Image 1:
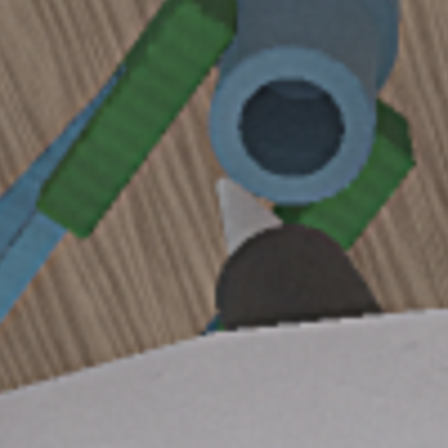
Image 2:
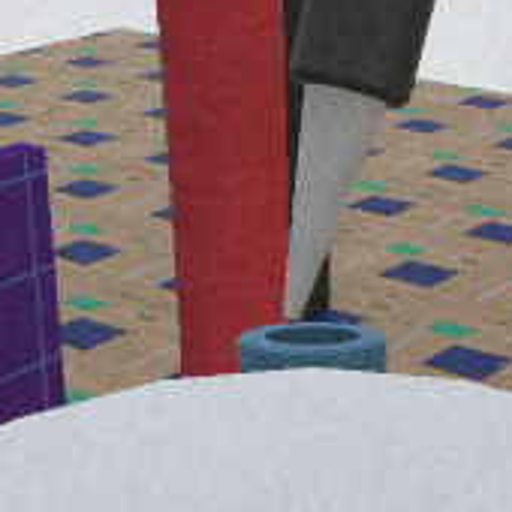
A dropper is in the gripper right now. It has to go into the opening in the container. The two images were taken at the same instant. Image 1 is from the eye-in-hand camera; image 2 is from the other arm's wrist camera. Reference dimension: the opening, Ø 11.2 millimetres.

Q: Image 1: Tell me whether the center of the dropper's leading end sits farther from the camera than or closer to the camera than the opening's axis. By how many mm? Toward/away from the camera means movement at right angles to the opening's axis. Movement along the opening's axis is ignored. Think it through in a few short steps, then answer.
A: Image 1: leading end at [225, 185], opening at [291, 128]
Image 2: leading end at [290, 318], opening at [312, 335]
Let g be the gap along the axis, d the offset away from image 1's camera, and s the offset to the right in image 1
s ≈ -5.7 mm
In image 1 it looks 7.0 mm out along the axis: 0.34 g + 0.94 d + 0.03 s = 7.0
In image 2 it looks 1.9 mm out along the axis: 0.98 g - 0.17 d + 0.08 s = 1.9
Solving: g = 3.5 mm, d = 6.4 mm
So: farther, 6.4 mm

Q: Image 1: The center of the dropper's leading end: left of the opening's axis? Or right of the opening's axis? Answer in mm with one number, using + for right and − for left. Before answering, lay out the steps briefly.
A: Leading end at [225, 185], opening at [291, 128]
Gap along the axis ≈ 3.5 mm
Pushed straight in, it lands at [228, 173]
Its miss has a component of 54.2 px left
Scale that way ≈ 9.45 px/mm
Offset = 54.2 / 9.45 = 5.7 mm
So: -5.7

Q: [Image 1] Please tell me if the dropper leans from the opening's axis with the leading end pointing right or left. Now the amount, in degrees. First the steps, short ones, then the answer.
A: Leading end at [225, 185]
30 mm back along its center line: [294, 307]
If it were straight, that would be at [201, 302]
The difference has a component of 92.8 px right
At about 10.69 px/mm, that's 92.8 / 10.69 = 8.7 mm
Its back end leans asin(8.7 / 30) = 17° that way, so its leading end points left
So: left, 17°

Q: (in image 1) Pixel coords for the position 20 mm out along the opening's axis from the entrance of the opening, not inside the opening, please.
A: [281, 198]

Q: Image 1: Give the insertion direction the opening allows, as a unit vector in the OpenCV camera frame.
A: [0.00, -0.45, 0.89]

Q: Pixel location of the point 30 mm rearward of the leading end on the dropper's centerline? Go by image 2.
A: [357, 52]

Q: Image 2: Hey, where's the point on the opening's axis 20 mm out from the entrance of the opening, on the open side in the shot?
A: [311, 163]

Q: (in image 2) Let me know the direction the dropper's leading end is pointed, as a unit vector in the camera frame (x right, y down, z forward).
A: [-0.25, 0.97, 0.09]

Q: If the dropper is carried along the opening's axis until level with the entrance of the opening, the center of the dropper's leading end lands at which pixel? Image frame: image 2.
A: [290, 349]
